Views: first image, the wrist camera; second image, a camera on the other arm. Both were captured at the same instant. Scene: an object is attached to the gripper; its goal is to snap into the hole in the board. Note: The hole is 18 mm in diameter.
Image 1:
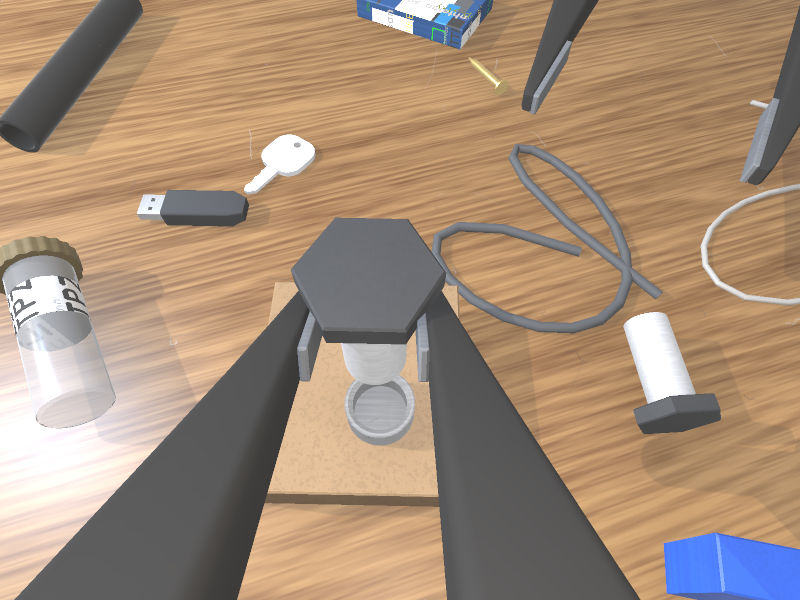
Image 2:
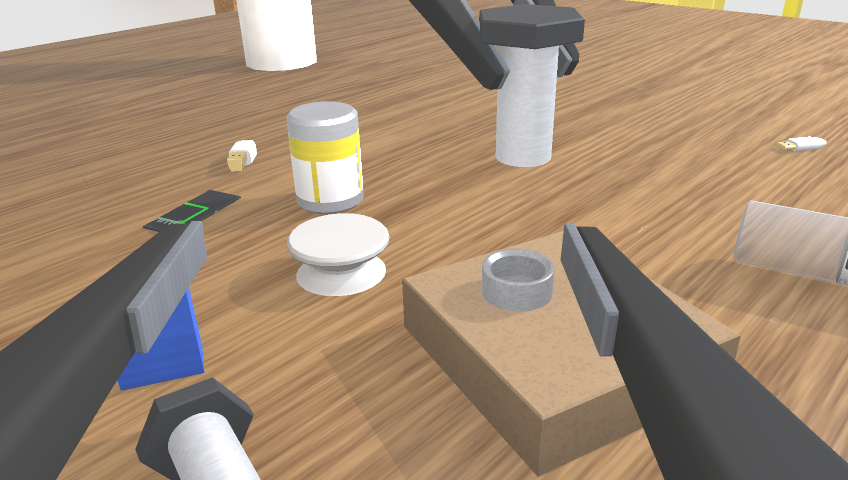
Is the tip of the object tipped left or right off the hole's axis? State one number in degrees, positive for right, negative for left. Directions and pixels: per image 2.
0

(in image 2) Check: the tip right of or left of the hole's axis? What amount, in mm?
0.0 mm

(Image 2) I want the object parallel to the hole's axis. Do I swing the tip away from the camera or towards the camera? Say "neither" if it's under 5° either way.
neither
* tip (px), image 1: (375, 355)
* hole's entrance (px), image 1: (379, 401)
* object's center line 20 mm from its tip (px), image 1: (372, 320)
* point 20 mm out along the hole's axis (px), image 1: (377, 379)
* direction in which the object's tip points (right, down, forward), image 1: [-0.01, 0.51, 0.86]
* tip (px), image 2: (523, 156)
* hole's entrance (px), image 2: (518, 265)
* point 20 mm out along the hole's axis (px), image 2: (520, 209)
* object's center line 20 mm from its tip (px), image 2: (526, 90)
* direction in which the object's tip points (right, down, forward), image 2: [0.03, 0.88, 0.48]
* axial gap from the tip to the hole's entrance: 37.6 mm
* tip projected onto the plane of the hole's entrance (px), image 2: (518, 265)
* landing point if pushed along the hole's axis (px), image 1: (379, 402)
